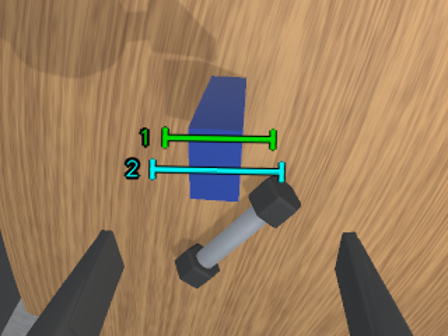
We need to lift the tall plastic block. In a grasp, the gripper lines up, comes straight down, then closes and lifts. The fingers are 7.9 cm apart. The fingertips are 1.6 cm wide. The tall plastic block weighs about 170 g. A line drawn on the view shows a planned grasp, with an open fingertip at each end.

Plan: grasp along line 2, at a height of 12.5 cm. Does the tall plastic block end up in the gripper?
No
